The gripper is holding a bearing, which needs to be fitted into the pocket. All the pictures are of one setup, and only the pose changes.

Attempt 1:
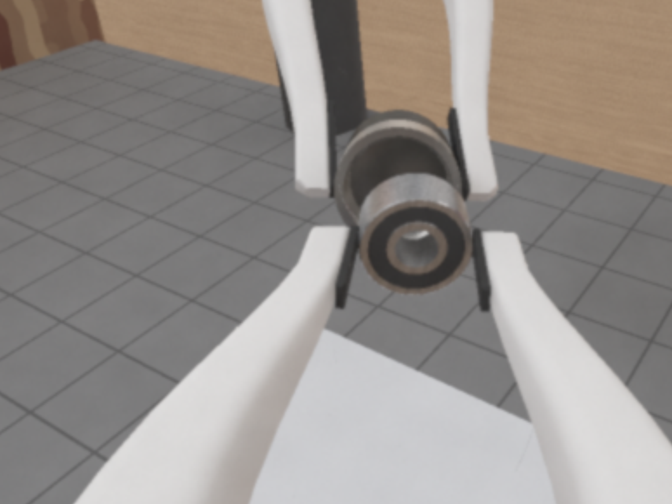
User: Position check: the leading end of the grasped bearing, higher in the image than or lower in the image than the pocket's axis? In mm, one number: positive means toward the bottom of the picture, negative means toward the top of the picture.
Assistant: +4.0
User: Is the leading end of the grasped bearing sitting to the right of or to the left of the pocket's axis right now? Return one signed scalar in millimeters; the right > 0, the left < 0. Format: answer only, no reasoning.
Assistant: +3.1
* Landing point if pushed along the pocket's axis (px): (413, 206)
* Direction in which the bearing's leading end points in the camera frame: [-0.15, -0.45, 0.88]

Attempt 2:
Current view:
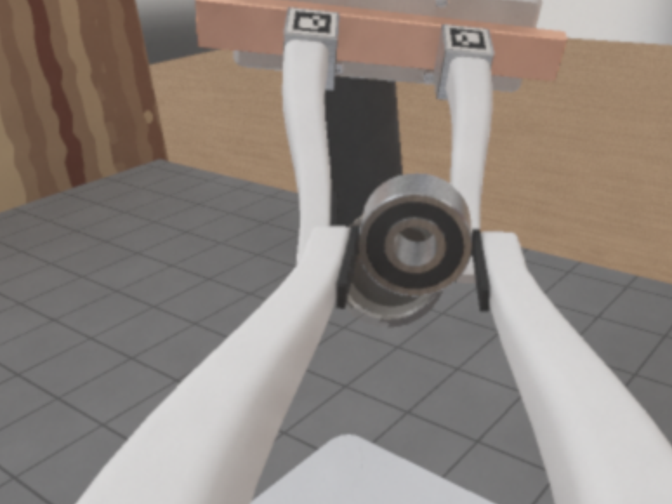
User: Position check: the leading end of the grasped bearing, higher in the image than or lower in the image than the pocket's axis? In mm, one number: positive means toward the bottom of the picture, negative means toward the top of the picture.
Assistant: -13.9
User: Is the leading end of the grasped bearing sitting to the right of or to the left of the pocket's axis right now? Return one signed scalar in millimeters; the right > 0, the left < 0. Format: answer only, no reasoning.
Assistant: +8.1
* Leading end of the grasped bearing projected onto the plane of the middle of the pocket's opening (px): (422, 211)
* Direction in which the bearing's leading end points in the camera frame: [-0.06, -0.36, 0.93]

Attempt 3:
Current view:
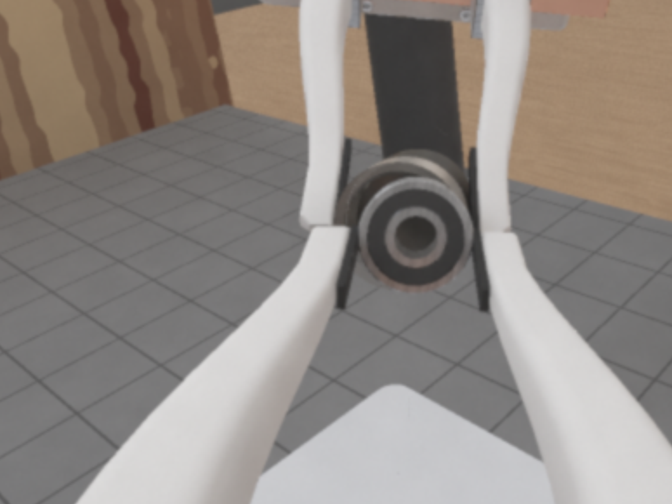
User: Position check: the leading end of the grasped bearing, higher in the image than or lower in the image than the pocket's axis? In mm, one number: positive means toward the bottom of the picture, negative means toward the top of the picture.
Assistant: -0.2
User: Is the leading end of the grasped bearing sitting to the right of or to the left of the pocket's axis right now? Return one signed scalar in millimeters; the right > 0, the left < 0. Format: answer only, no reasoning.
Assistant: +4.5
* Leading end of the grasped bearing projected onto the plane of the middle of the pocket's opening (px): (419, 226)
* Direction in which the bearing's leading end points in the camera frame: [-0.10, -0.05, 0.99]

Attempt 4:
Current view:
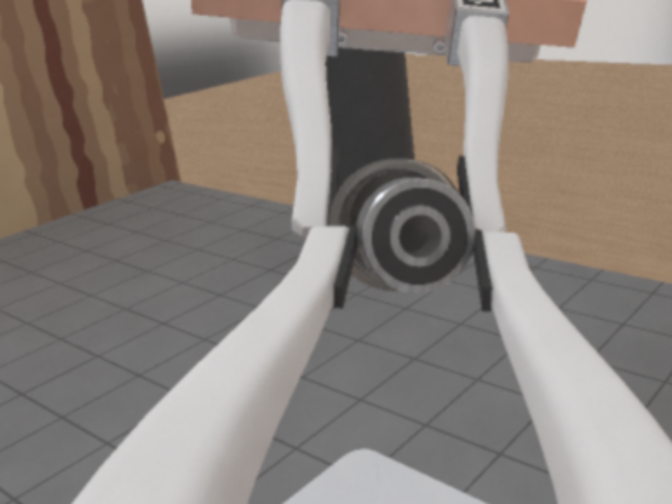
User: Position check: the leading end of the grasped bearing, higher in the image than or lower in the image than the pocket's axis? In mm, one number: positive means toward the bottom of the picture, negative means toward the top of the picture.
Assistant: +1.1
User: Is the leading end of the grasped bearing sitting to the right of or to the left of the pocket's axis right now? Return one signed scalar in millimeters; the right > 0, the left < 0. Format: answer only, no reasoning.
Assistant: +3.4
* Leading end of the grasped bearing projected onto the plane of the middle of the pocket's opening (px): (411, 230)
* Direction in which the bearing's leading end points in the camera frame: [-0.30, -0.01, 0.96]
